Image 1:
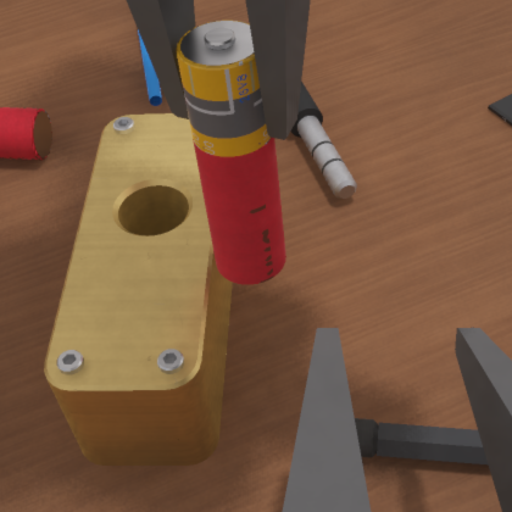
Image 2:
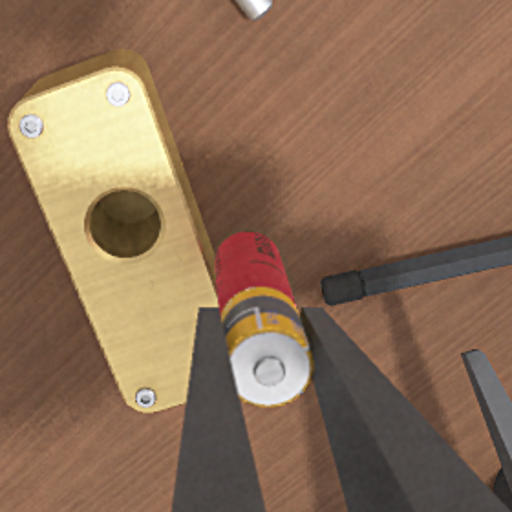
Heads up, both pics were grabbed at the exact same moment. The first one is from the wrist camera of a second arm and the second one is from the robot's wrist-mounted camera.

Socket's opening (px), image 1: (152, 206)
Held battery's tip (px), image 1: (251, 260)
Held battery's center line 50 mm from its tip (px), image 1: (220, 42)
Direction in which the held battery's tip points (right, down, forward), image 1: [0.08, 0.67, 0.74]
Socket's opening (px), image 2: (124, 226)
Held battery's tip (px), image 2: (247, 261)
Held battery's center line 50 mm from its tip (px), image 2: (268, 369)
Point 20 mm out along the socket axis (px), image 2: (119, 260)
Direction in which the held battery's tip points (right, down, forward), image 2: [0.05, -0.36, 0.93]
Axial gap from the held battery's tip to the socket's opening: 0.4 mm
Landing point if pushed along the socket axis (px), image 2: (247, 261)
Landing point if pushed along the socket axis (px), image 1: (251, 261)
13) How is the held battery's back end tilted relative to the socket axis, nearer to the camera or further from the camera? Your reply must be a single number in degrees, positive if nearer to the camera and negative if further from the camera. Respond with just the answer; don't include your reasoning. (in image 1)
-2.4
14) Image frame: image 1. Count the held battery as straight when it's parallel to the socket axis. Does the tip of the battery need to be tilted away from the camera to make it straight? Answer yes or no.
yes
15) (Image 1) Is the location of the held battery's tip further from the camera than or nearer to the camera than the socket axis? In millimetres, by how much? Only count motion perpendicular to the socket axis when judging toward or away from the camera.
Nearer, 21.1 mm
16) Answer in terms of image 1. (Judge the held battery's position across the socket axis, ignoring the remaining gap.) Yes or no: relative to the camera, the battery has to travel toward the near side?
No
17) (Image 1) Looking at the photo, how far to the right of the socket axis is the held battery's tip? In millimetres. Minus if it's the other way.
18.2
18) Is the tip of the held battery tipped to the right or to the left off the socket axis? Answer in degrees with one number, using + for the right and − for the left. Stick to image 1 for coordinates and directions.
0.3
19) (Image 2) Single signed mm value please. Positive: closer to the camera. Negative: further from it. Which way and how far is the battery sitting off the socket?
-10.0
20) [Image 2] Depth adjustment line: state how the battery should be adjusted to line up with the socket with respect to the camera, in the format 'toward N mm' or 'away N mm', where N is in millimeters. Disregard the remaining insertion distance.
toward 10.0 mm
